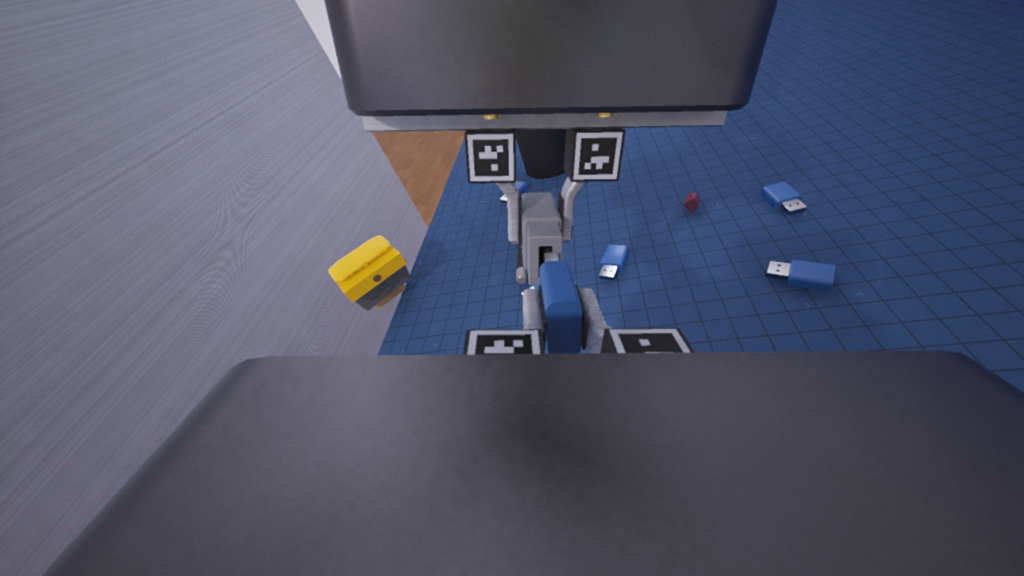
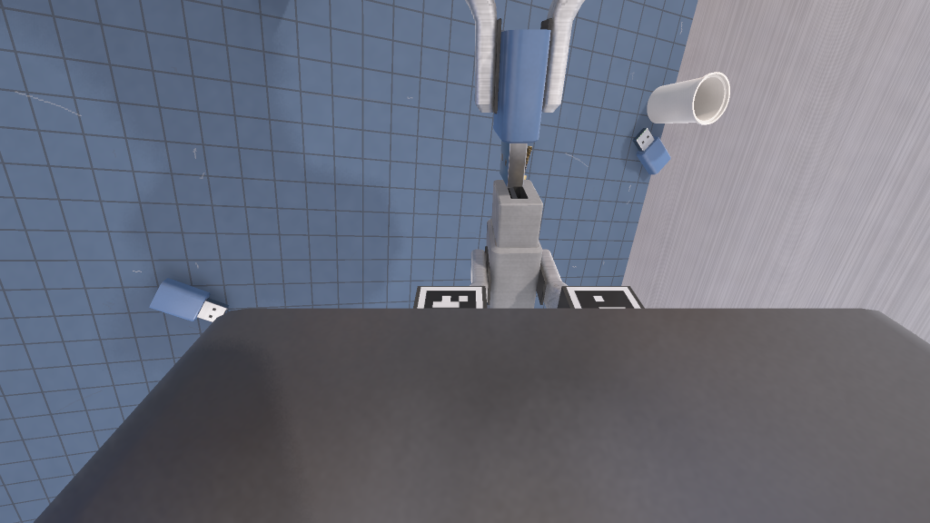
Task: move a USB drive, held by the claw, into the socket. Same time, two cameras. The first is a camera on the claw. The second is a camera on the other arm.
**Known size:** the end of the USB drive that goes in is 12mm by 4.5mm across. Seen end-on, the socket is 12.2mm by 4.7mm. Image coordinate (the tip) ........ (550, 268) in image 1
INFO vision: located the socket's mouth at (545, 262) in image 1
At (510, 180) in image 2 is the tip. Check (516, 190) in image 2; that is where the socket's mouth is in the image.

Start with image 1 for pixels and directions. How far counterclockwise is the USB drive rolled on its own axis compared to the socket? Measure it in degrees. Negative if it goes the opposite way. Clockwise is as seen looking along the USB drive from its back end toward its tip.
+3
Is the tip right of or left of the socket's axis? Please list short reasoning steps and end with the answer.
Tip at (550, 268), socket at (545, 262)
Gap along the axis ≈ 2.8 mm
Pushed straight in, it lands at (550, 264)
Its miss has a component of 4.3 px right
Scale that way ≈ 2.88 px/mm
Offset = 4.3 / 2.88 = 1.5 mm
Answer: Right
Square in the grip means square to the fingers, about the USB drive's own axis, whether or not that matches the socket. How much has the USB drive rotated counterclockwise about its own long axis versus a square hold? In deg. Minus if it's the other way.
+5
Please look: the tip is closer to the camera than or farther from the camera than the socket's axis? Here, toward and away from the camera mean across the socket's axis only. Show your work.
Image 1: tip at (550, 268), socket at (545, 262)
Image 2: tip at (510, 180), socket at (516, 190)
Let g be the gap along the axis, d the offset away from image 1's camera, and s the offset to the right in image 1
s ≈ 1.5 mm
In image 1 it looks 2.4 mm out along the axis: 0.48 g + 0.88 d - 0.01 s = 2.4
In image 2 it looks 2.8 mm out along the axis: 0.94 g + 0.33 d - 0.13 s = 2.8
Solving: g = 2.7 mm, d = 1.2 mm
Answer: Farther
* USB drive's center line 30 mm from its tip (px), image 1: (562, 321)
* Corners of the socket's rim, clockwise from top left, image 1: (538, 246), (552, 245), (551, 277), (538, 277)
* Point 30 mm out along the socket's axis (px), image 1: (554, 312)
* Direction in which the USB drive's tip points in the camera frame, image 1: [-0.01, -0.53, 0.85]
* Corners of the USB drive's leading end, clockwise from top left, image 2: (499, 173), (514, 173), (523, 187), (506, 187)
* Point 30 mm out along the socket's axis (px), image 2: (527, 67)
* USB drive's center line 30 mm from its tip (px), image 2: (520, 53)
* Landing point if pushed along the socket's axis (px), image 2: (510, 189)
